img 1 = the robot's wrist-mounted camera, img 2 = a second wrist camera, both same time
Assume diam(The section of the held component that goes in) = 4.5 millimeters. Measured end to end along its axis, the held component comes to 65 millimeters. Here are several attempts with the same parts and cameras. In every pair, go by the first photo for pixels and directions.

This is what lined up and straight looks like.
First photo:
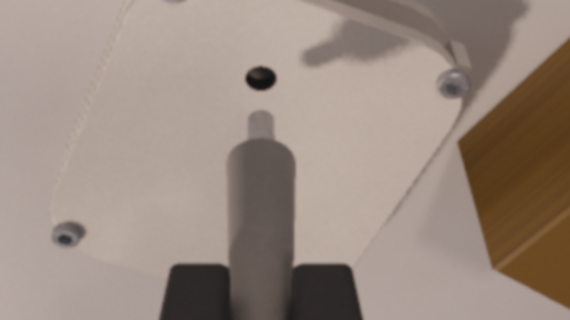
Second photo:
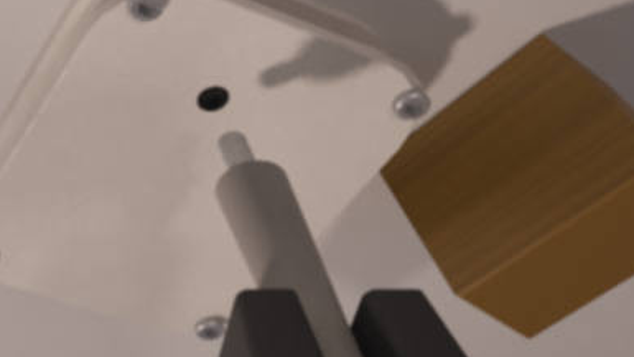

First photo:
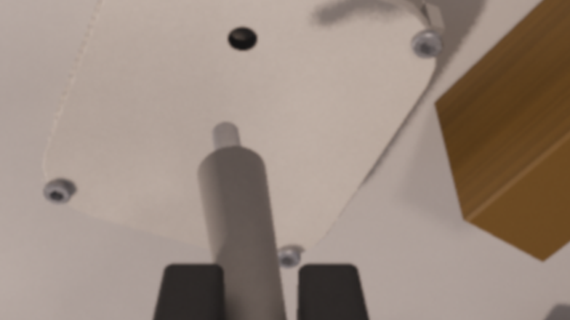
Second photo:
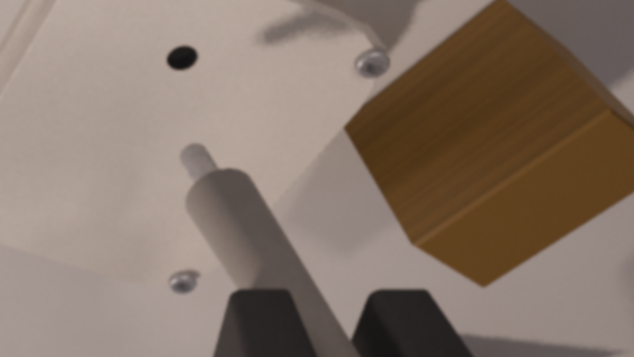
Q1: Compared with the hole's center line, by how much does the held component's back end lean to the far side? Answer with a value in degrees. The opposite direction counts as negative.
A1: -5
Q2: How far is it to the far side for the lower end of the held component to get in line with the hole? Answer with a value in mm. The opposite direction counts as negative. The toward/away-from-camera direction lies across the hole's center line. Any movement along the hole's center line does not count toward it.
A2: -4.0
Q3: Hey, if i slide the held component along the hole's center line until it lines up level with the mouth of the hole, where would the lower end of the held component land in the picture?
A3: (228, 55)
